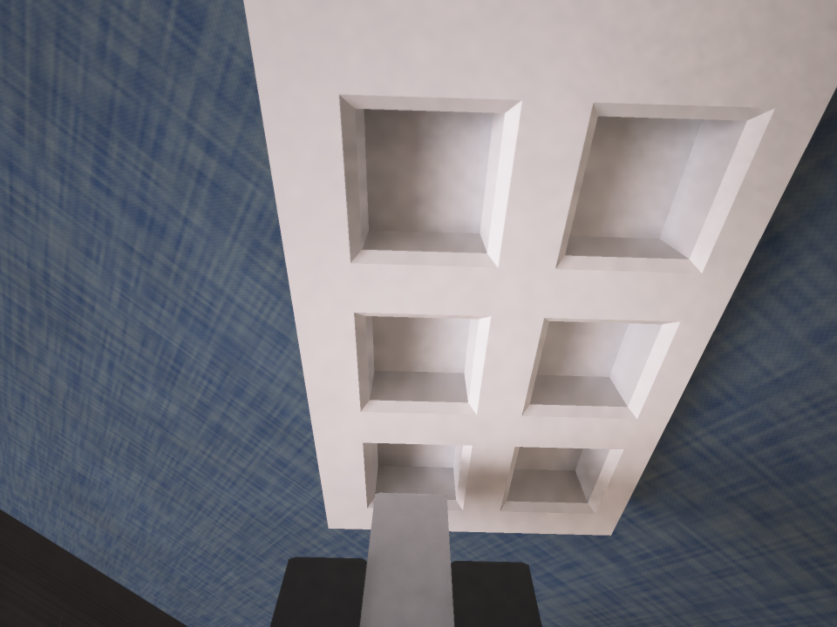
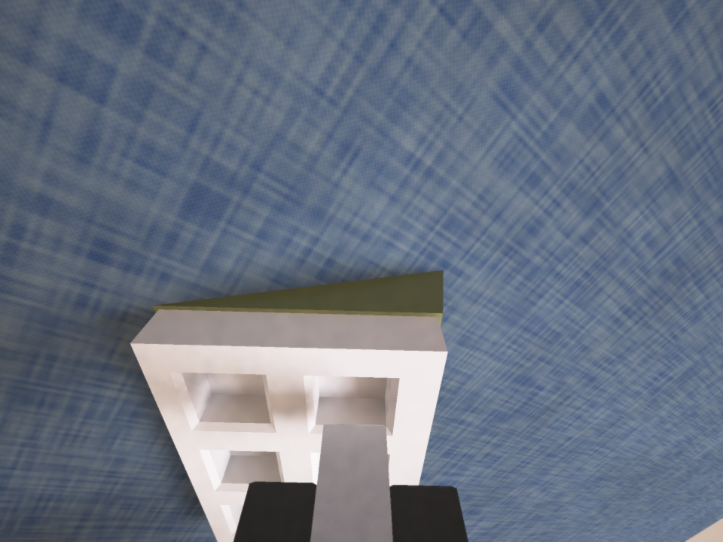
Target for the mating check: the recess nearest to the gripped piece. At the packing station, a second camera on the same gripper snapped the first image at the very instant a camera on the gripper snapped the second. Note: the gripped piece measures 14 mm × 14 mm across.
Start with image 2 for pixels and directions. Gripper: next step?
It's lined up and straight, so push it straight in.

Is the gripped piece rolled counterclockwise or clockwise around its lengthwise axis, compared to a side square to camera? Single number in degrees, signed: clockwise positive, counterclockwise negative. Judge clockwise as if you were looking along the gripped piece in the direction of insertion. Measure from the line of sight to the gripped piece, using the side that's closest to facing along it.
0

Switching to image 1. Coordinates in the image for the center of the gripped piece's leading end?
x=410, y=511

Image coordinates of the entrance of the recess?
x=416, y=478

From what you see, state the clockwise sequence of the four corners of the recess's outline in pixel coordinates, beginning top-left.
x=370, y=448, x=463, y=450, x=456, y=506, x=373, y=504

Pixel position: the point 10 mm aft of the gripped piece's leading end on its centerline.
x=409, y=562

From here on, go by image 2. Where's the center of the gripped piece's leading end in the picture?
x=354, y=439

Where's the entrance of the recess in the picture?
x=351, y=407

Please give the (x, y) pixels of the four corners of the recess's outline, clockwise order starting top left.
x=310, y=380, x=392, y=382, x=386, y=431, x=314, y=430

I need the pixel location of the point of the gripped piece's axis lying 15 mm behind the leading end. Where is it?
x=352, y=510

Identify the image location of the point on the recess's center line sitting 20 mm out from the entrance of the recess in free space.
x=347, y=491

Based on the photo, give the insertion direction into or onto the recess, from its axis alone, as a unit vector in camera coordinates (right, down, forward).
[0.01, -0.52, 0.85]

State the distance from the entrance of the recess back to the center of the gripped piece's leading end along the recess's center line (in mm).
8.3

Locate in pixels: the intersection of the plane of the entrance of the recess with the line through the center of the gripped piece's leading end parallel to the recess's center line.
x=355, y=409

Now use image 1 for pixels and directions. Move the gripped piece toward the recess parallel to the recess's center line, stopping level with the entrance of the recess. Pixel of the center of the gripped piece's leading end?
x=411, y=476

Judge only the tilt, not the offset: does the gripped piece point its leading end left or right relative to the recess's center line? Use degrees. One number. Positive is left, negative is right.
0

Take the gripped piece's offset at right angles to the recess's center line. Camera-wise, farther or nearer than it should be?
Nearer

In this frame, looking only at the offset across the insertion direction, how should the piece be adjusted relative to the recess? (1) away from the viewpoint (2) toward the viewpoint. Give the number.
1
